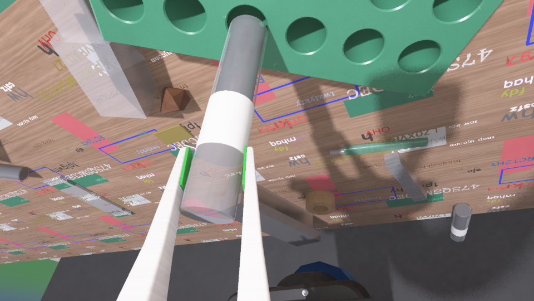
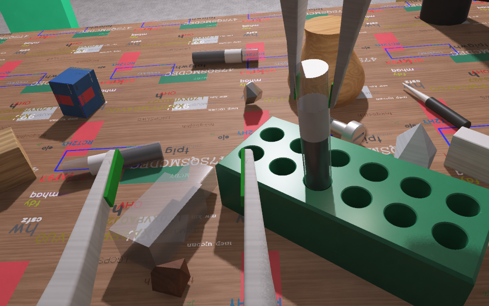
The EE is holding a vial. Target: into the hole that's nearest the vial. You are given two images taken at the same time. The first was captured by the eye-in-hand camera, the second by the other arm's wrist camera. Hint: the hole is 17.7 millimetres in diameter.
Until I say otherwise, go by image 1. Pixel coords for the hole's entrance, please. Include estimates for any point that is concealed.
x=246, y=25

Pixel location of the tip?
x=248, y=30

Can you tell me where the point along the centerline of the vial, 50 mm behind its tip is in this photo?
x=227, y=124

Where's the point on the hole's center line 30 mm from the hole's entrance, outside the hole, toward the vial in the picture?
x=237, y=70

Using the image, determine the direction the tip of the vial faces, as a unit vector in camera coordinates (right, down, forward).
[0.12, -0.87, 0.48]

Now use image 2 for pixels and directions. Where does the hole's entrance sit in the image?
x=317, y=180

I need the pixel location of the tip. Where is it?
x=318, y=181

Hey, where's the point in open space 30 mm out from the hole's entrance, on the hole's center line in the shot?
x=319, y=143

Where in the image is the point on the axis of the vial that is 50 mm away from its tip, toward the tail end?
x=314, y=120

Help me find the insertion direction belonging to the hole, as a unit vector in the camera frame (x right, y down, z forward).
[0.08, 0.77, 0.63]

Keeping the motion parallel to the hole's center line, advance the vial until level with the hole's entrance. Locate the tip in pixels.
x=318, y=182

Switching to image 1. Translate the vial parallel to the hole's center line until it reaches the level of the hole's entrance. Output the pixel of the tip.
x=249, y=29

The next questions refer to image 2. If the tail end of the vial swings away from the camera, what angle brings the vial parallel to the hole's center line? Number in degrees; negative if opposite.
5

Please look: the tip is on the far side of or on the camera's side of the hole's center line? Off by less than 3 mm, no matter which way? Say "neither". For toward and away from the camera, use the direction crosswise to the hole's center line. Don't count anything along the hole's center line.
neither

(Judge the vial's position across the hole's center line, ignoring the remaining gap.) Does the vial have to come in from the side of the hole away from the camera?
No

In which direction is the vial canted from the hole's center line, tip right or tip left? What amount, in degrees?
right, 4°

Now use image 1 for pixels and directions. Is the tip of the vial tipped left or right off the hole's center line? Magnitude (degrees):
right, 1°

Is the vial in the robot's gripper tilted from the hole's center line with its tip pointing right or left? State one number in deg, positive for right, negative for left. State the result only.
1
